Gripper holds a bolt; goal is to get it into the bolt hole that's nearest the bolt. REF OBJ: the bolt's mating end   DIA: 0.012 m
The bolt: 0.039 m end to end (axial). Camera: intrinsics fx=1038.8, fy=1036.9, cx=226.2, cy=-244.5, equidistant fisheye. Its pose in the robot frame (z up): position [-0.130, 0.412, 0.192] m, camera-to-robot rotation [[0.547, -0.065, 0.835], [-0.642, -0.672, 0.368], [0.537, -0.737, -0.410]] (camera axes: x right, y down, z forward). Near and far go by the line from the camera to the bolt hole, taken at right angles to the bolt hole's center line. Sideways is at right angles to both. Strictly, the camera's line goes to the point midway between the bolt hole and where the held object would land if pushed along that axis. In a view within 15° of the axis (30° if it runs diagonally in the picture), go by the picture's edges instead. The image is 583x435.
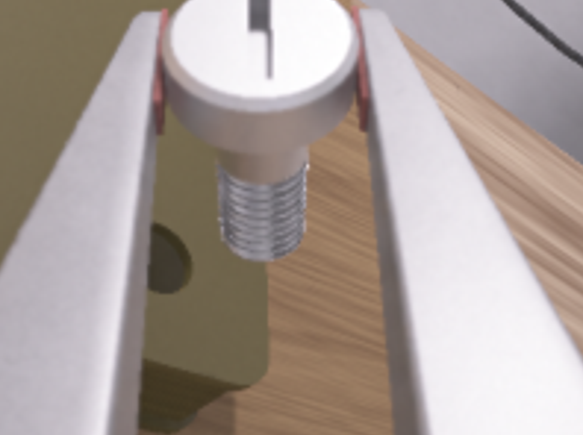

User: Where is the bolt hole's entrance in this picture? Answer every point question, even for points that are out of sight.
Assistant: (156, 256)
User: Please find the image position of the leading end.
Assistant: (262, 230)
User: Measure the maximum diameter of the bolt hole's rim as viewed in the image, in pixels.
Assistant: 84 px
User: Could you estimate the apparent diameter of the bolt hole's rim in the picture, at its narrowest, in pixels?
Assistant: 61 px
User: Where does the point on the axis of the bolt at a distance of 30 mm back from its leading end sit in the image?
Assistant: (260, 84)
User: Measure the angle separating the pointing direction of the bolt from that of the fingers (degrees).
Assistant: 90 deg
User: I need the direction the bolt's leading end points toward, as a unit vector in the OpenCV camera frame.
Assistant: [0.03, 0.89, 0.46]
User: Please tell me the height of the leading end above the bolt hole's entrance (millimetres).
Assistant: 22 mm
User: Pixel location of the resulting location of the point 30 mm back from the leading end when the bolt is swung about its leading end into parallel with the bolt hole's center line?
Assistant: (398, 111)
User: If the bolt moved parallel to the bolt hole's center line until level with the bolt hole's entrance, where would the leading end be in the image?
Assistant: (181, 297)
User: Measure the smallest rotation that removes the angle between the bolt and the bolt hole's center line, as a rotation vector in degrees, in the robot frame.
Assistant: [27, 21, 0]
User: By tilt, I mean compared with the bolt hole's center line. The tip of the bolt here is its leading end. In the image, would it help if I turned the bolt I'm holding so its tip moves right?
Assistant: No
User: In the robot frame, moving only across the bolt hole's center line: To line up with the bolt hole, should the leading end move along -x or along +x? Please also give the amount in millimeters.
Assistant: +x, 2 mm
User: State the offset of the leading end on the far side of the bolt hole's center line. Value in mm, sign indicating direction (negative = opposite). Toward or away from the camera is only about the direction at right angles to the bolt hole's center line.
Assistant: -2
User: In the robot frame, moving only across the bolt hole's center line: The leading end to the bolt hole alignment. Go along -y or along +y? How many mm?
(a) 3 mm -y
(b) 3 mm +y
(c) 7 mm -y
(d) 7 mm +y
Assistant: d
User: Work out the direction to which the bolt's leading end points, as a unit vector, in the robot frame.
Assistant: [0.34, -0.45, -0.83]
